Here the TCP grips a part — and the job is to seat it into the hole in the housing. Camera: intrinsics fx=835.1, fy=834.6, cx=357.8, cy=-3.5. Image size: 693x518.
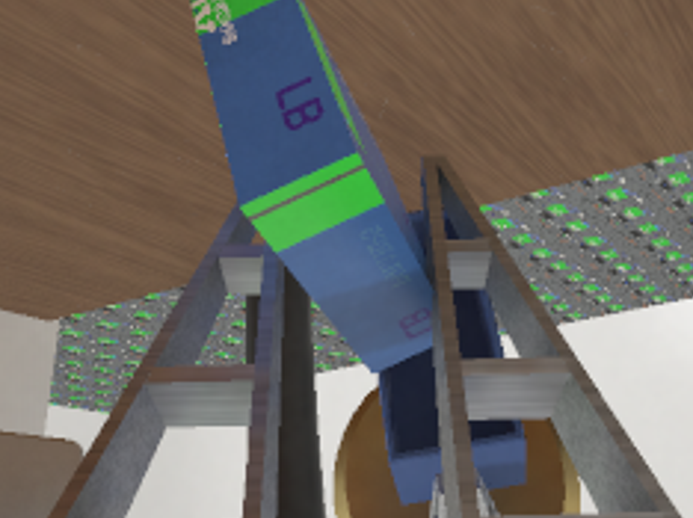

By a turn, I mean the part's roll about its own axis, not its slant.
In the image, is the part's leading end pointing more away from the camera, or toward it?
Away
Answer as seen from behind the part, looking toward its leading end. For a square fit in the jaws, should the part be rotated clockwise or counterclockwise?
Clockwise
